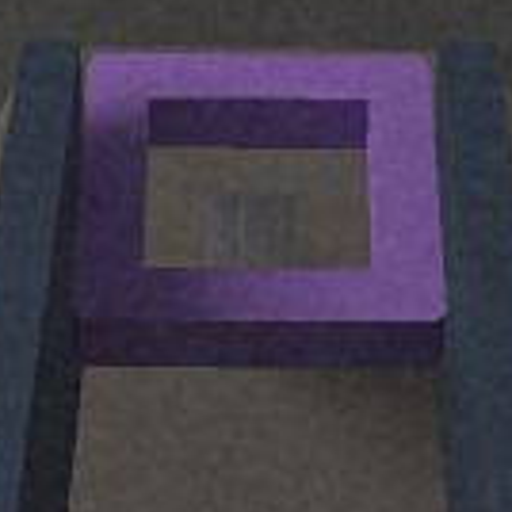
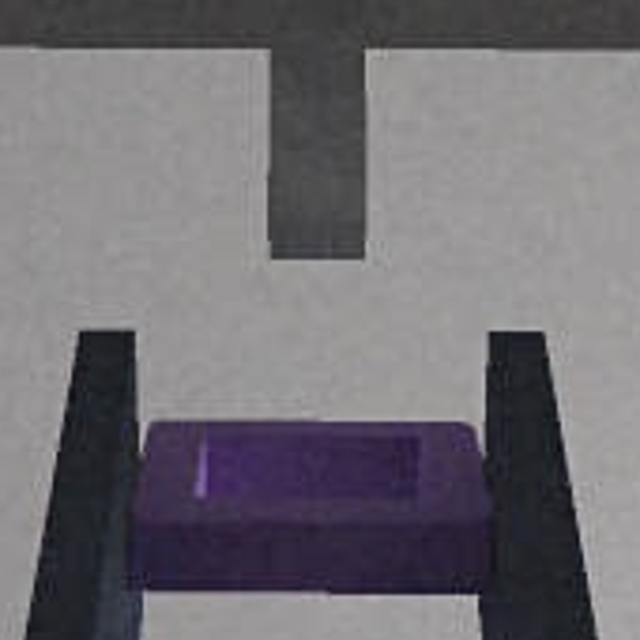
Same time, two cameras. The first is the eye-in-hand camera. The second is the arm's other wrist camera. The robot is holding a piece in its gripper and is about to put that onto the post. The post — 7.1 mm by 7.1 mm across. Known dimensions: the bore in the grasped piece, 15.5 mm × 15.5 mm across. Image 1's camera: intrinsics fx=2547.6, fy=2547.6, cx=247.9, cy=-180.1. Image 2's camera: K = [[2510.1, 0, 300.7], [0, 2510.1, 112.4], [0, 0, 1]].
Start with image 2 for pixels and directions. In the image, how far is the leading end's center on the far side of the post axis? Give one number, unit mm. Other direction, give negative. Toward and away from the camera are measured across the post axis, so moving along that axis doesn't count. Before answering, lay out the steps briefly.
Leading end at [311, 465], post at [317, 240]
Gap along the axis ≈ 17.5 mm
Pushed straight on, it lands at [312, 232]
Its miss has a component of 8.4 px towards the camera
Scale that way ≈ 5.45 px/mm
Offset = 8.4 / 5.45 = 1.5 mm
Final answer: -1.5

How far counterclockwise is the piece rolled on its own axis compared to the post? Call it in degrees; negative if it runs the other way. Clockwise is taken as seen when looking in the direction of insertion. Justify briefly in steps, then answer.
Across its leading end, its midline runs from [137, 463] to [486, 467]
Matched to the post, that would run from [137, 463] to [486, 467]
So it's rolled about 0°
Final answer: 0

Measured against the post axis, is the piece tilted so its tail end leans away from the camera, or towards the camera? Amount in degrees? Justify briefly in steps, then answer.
If it were straight, the piece would be seen about 72° from end-on
It's seen about 106° from end-on
Its tail end leans 106 - 72 = 34° away from the camera, so its leading end points towards the camera
Final answer: 34° away

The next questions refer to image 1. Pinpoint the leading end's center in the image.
[258, 230]

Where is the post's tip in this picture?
[253, 240]

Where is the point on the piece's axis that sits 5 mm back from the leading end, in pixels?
[258, 180]

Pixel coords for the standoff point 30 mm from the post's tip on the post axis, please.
[252, 181]

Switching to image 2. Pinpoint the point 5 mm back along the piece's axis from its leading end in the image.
[311, 535]

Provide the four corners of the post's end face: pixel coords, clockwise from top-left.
[267, 220], [367, 221], [364, 259], [268, 259]

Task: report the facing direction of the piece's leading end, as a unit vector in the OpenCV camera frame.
[0.01, -0.99, -0.14]

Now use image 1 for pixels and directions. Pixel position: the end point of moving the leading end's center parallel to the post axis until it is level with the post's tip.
[258, 260]
